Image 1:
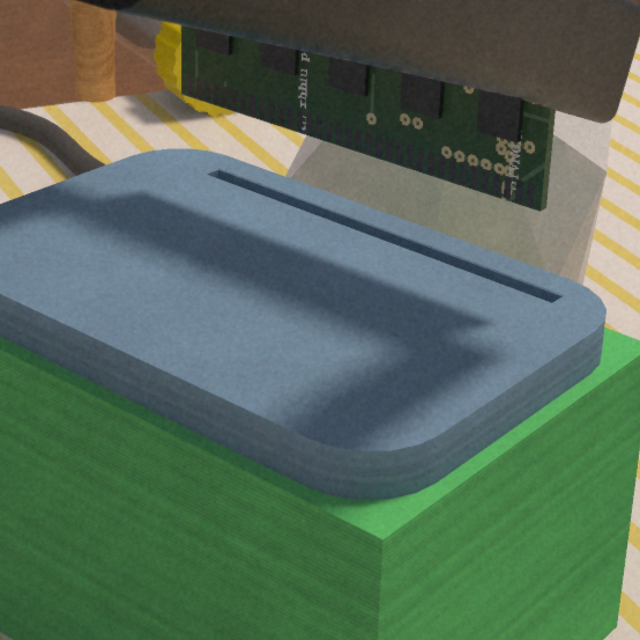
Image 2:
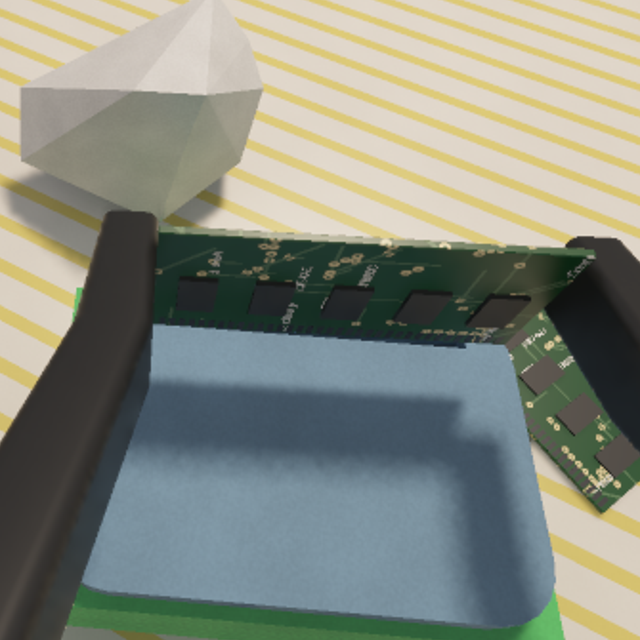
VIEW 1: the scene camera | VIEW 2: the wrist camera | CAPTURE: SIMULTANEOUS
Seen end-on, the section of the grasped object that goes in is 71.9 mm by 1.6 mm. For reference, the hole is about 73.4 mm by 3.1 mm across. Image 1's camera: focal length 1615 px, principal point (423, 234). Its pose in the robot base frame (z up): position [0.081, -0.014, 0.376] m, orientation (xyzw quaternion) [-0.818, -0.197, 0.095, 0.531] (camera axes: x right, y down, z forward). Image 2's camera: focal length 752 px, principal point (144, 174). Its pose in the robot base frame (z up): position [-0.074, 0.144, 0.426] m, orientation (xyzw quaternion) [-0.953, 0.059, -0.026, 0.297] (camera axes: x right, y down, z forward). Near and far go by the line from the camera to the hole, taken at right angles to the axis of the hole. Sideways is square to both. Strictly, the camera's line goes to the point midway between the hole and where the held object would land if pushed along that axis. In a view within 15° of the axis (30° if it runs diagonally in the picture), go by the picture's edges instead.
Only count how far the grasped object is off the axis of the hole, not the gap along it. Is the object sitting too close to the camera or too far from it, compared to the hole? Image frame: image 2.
Too close
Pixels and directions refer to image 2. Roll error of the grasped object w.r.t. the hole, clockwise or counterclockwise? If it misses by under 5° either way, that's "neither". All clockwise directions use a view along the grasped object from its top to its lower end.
neither
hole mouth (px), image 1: (372, 230)
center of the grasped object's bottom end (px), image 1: (351, 148)
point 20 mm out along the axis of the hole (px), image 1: (377, 118)
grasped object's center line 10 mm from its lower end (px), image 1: (353, 88)
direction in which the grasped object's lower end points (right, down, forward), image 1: [-0.05, 0.91, 0.42]
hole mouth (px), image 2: (304, 329)
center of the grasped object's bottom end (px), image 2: (327, 331)
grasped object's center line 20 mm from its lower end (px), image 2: (350, 288)
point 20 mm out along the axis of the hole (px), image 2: (322, 291)
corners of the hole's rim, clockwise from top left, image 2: (146, 310), (464, 335), (466, 348), (145, 323)
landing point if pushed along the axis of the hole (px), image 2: (310, 361)
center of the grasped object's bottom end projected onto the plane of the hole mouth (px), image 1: (347, 246)
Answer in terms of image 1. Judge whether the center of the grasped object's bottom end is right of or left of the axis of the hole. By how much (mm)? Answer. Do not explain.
4.0 mm left
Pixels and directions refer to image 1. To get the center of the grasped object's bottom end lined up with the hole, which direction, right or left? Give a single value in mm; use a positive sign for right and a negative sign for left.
4.0
